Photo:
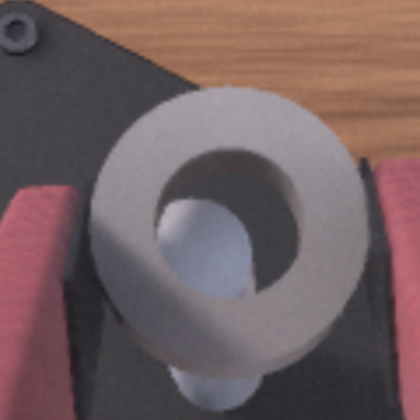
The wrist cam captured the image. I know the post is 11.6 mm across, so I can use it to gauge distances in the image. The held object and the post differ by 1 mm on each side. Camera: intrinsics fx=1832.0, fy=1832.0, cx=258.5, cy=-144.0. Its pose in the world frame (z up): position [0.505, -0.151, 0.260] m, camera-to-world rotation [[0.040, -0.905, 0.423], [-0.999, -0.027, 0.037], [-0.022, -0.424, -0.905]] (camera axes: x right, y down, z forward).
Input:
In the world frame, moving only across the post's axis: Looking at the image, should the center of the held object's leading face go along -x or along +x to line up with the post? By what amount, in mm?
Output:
0 mm

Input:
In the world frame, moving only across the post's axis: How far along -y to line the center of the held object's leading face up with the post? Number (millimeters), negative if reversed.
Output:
-4

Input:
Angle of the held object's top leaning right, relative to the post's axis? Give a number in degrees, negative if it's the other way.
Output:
3

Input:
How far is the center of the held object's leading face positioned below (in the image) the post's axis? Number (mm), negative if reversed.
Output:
0

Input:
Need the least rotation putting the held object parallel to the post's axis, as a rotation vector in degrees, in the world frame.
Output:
[-3, 1, 0]

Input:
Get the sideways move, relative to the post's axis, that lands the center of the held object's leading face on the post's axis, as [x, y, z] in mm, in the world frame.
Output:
[-0.4, 3.7, 0.0]

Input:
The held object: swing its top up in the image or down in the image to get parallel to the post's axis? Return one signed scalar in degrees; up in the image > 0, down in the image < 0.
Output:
1

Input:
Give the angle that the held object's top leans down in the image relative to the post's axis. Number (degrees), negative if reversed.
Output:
1
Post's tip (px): [192, 257]
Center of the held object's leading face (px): [228, 242]
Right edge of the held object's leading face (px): [361, 243]
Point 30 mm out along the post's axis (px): [172, 175]
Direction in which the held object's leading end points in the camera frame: [-0.03, 0.40, 0.91]
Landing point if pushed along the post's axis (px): [230, 254]
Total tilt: 3°
